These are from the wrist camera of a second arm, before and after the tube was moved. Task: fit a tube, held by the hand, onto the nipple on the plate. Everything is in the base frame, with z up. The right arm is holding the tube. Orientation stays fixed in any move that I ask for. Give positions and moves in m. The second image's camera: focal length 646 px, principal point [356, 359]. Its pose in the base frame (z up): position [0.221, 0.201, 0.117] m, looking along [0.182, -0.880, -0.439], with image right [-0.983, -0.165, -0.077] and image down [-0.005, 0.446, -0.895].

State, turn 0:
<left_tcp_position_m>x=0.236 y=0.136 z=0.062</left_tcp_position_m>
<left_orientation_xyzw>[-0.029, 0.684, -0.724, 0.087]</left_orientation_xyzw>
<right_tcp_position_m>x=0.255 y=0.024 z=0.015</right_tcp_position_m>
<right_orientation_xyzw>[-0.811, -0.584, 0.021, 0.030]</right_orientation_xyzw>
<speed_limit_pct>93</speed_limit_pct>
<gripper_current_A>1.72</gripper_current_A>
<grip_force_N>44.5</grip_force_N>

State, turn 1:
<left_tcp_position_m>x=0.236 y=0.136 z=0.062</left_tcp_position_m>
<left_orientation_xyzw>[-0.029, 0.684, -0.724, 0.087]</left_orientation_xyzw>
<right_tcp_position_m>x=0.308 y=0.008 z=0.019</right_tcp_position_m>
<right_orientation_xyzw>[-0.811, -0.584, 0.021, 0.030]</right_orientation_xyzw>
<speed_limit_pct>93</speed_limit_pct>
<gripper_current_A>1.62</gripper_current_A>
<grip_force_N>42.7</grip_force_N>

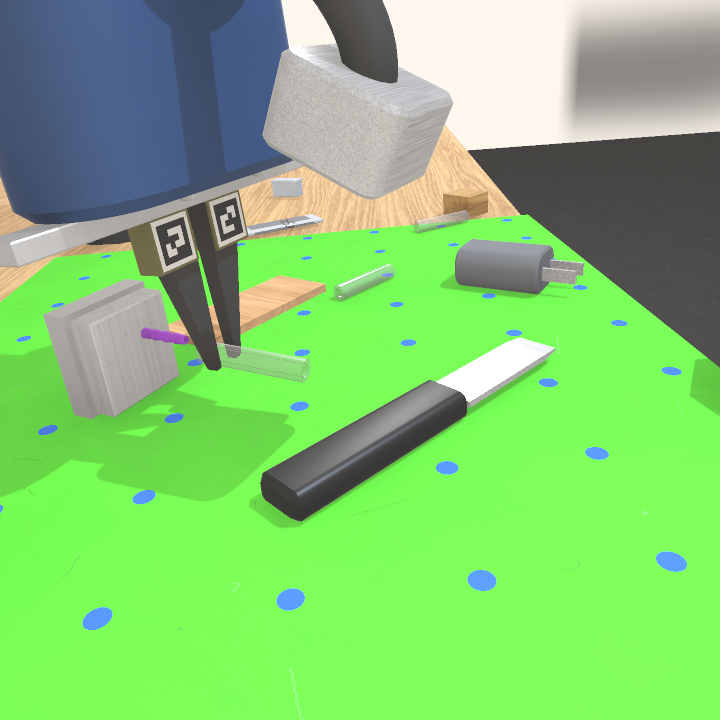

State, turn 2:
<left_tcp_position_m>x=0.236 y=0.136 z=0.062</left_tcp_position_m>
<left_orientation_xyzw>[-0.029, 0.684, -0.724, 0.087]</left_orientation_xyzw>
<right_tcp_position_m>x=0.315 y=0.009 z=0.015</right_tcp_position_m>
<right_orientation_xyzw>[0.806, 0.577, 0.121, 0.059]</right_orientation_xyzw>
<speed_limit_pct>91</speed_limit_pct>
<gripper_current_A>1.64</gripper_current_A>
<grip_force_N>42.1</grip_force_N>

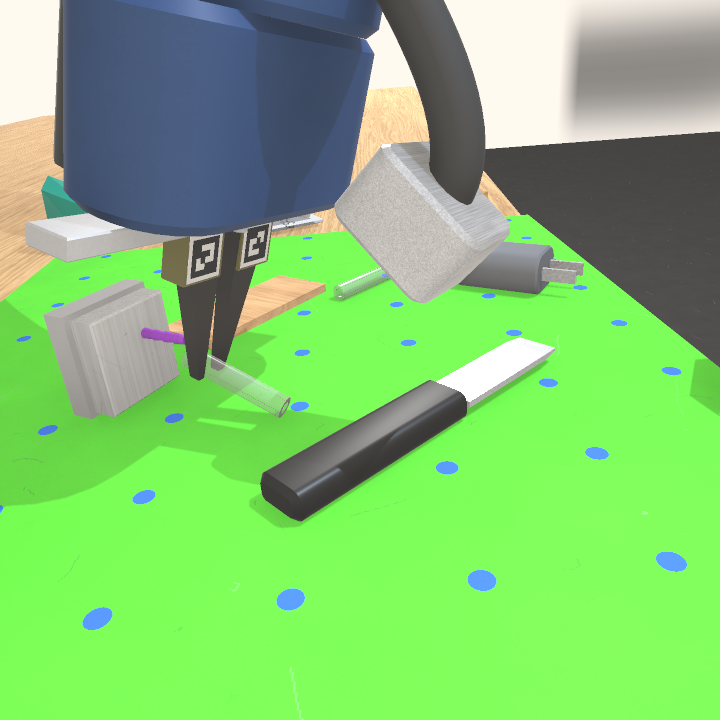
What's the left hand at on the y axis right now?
0.136
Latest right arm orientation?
[0.806, 0.577, 0.121, 0.059]
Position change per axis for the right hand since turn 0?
x=0.060 y=-0.015 z=0.000
